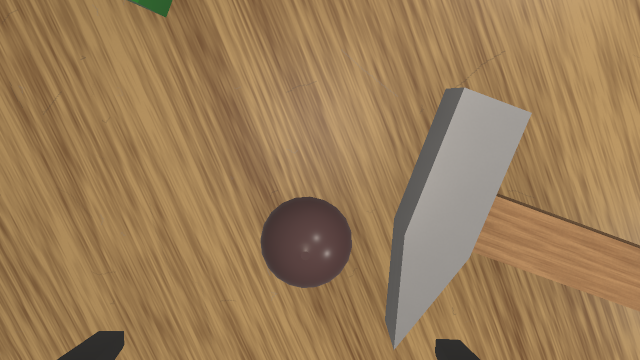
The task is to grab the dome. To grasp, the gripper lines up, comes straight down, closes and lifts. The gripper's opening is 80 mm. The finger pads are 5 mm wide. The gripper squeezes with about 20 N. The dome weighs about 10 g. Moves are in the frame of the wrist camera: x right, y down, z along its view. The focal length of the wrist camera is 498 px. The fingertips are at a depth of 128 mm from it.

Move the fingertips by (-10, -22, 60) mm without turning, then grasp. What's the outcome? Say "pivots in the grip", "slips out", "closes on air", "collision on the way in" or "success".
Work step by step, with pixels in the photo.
Open fingertips: (159, 228) and (371, 234)
Their height above the table: 28 mm
Way in: clear.
Between the pads: nothing. They close 11 mm short of it.
Answer: closes on air
